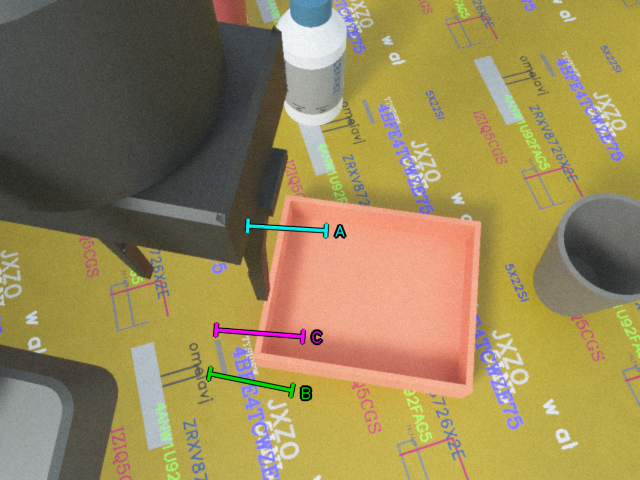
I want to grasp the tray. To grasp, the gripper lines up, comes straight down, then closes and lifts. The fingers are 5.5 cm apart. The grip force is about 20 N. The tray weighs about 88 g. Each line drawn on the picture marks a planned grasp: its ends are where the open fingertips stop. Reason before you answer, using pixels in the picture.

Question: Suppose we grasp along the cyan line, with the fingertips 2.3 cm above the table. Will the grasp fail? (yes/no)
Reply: Open fingertips: (247, 225) and (326, 230)
Way in: clear.
The fingers overlap it by 0.6 cm from their tips.
Width at the pads: 0.4 cm
Once gripped, the pads press on it head-on.
Weight: about 88 g
Center of mass: (370, 295), 7.6 cm horizontally from the middle of where it's gripped
The pads can hold that.
Answer: no
